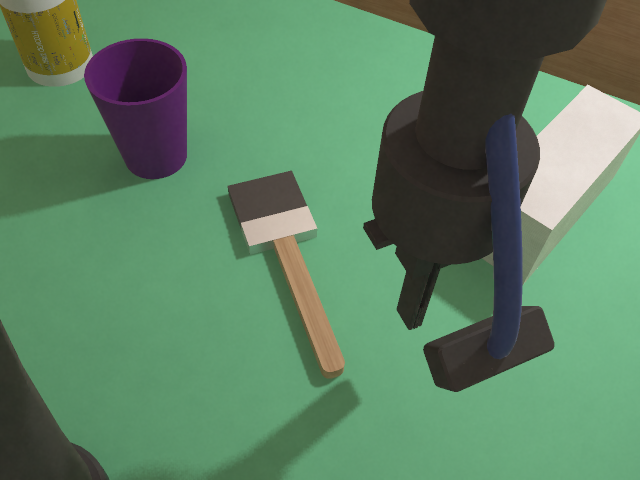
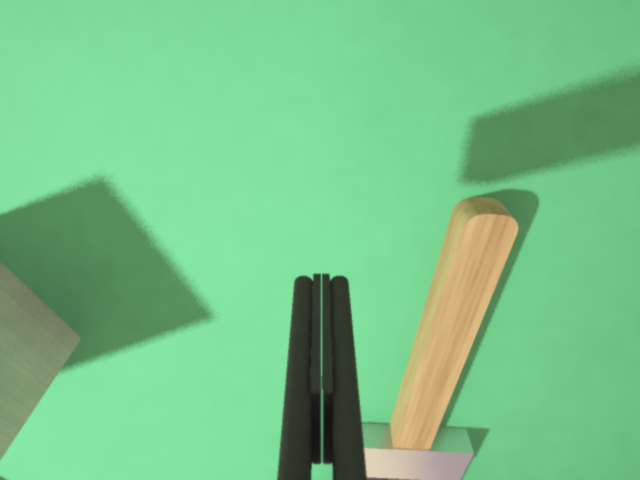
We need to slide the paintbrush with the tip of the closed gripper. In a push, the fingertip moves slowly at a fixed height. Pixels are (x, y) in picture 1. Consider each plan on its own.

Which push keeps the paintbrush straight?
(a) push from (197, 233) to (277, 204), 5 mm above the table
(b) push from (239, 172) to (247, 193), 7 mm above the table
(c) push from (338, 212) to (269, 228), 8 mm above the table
(b)

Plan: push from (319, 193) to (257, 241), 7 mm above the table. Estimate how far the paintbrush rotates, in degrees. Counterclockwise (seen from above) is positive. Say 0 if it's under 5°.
20

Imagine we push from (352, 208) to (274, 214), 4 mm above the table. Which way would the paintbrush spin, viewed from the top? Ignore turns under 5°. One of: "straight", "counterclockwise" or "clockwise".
counterclockwise

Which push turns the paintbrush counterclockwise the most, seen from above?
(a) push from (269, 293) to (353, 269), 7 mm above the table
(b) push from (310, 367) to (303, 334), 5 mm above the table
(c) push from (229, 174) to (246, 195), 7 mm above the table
(a)

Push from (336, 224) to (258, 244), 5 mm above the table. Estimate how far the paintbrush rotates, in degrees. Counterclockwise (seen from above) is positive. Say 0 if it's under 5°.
22

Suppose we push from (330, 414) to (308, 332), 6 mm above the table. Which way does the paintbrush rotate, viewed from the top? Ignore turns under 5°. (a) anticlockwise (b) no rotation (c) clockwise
b
